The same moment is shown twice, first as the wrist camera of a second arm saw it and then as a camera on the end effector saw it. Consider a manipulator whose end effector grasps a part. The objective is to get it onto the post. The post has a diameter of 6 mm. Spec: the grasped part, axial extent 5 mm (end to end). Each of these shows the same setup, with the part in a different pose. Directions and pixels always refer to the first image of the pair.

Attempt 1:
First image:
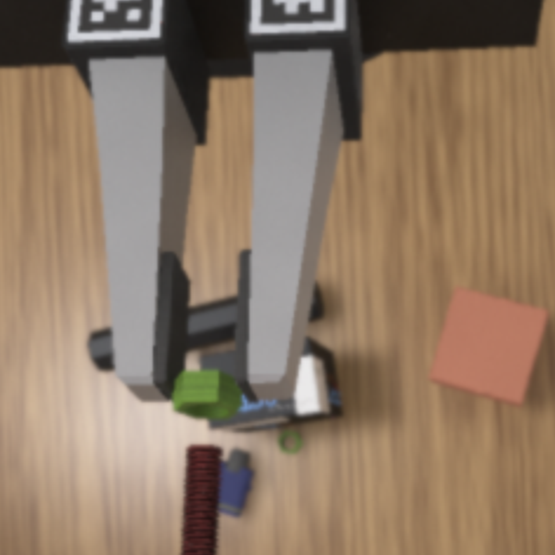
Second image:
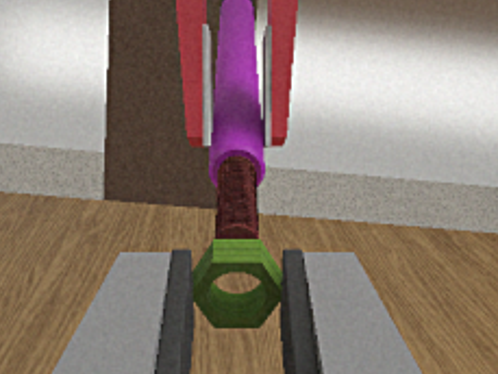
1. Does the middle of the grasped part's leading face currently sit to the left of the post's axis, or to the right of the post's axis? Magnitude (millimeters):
0 mm

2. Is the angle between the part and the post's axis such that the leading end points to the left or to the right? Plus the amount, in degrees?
0°

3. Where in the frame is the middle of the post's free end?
[204, 448]

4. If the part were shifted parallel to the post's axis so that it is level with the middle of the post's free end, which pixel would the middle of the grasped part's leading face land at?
[204, 448]

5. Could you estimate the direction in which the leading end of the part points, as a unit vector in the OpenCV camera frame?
[-0.01, 0.96, -0.27]

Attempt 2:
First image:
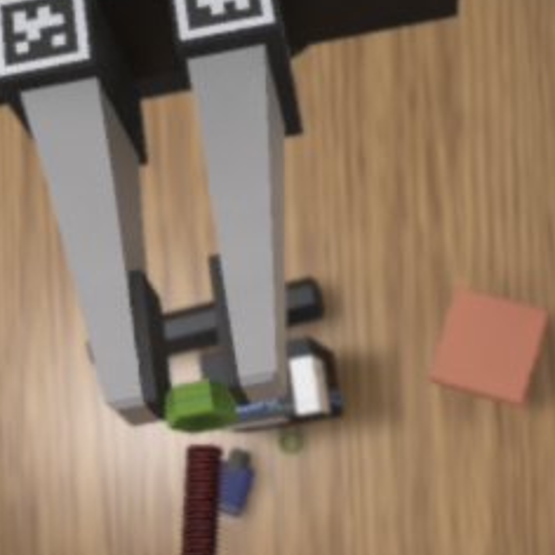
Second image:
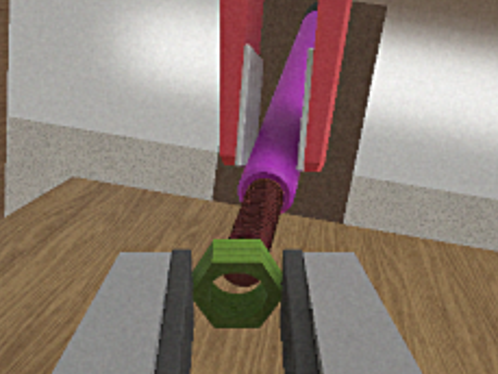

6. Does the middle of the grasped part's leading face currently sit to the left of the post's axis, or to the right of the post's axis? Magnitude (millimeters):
left, 1 mm

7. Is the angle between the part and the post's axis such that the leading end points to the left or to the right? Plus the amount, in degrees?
right, 10°

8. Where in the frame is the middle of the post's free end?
[204, 448]

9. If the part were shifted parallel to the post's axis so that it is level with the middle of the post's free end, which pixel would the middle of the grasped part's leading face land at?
[201, 444]

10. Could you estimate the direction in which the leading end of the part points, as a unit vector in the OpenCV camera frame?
[0.17, 0.94, -0.28]

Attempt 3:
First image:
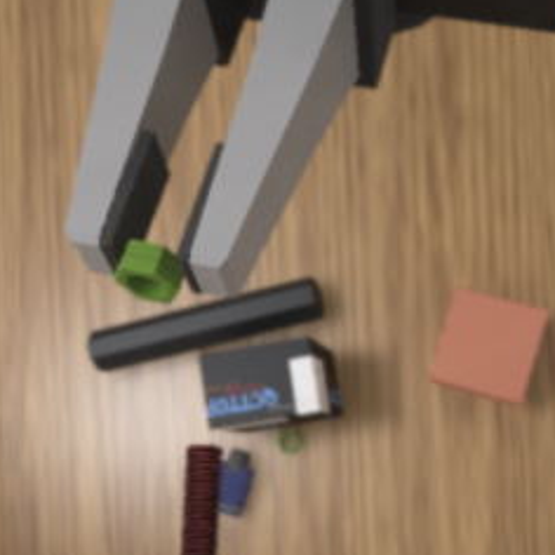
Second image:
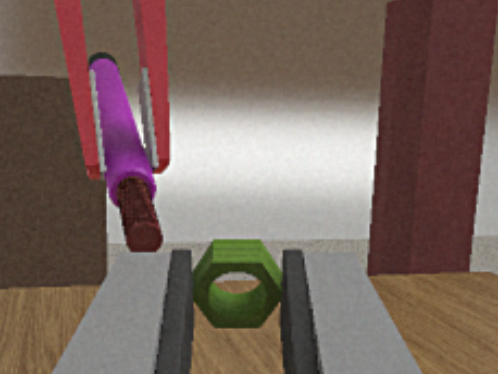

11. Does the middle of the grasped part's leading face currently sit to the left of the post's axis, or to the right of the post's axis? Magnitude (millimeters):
left, 11 mm

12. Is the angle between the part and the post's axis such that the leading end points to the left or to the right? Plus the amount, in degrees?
left, 14°

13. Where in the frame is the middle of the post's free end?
[204, 448]

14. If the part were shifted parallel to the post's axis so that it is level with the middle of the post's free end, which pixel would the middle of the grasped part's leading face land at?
[134, 437]

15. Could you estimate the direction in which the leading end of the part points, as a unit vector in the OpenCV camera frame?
[-0.23, 0.91, -0.34]
